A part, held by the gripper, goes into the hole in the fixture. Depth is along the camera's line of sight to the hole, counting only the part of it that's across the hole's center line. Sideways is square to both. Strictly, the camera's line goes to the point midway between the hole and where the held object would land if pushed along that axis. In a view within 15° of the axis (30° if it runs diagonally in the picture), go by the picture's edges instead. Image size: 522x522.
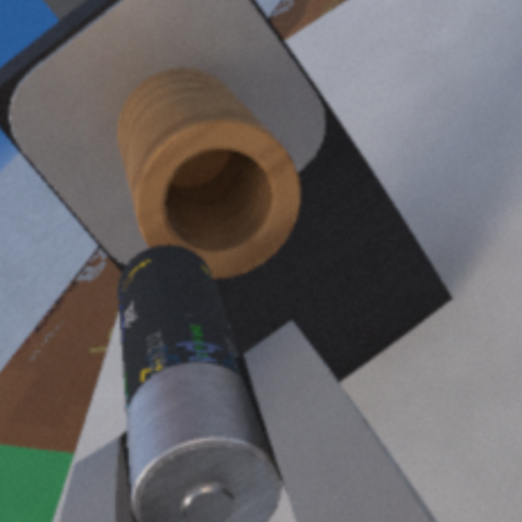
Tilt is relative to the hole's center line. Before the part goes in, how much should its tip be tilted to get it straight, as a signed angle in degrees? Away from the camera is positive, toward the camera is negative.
-2°
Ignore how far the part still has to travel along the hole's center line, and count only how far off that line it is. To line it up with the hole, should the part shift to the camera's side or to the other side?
the camera's side
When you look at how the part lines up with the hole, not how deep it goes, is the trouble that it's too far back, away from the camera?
Yes
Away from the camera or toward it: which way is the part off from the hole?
away
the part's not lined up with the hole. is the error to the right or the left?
to the left
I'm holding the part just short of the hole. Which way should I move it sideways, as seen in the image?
Right.
